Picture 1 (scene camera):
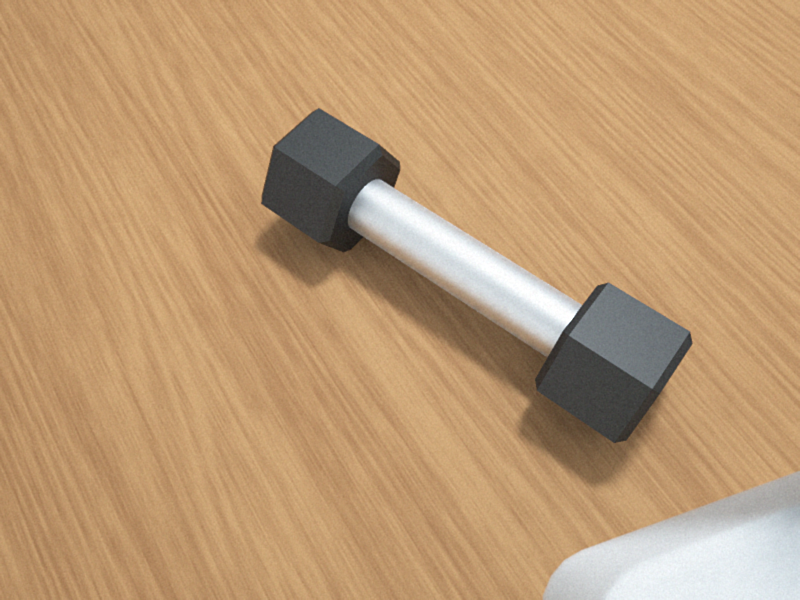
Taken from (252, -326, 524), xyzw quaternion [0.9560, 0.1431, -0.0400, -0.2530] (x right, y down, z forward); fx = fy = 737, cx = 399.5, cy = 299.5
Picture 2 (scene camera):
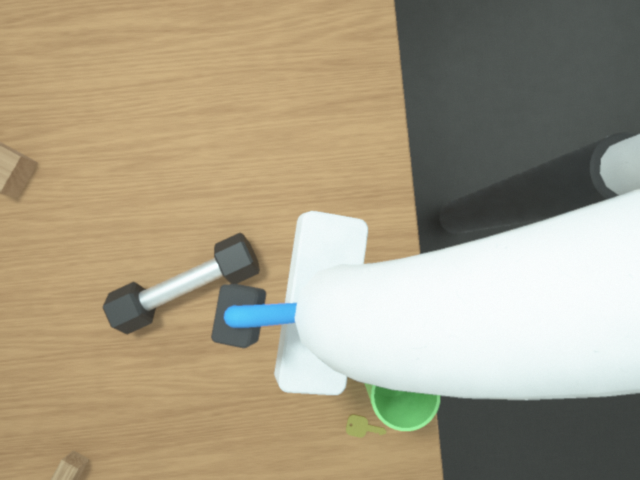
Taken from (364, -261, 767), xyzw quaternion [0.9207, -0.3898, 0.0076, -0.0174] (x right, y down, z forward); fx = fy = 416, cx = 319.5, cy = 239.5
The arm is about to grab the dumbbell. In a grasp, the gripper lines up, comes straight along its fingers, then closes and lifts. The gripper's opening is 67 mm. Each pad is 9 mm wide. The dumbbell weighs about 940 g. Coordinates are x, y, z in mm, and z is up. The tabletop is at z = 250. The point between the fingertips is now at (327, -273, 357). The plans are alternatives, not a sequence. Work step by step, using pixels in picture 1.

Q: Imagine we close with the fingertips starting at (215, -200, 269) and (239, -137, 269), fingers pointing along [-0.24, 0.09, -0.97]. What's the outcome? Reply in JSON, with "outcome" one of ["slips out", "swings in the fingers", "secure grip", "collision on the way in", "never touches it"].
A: Open fingertips: (407, 330) and (503, 219)
Their height above the table: 19 mm
Way in: clear.
The fingers overlap it by 18 mm from their tips.
Width at the pads: 23 mm
Once gripped, the pads press on it head-on.
Weight: about 940 g
Center of mass: (462, 265)
The pads can hold that.
Answer: {"outcome": "secure grip"}

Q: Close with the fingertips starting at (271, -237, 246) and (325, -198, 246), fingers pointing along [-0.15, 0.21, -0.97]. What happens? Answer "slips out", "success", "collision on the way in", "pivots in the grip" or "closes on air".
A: Open fingertips: (517, 479) and (673, 425)
Their height above the table: -4 mm
Way in: a finger hits the table at (684, 435).
Answer: collision on the way in
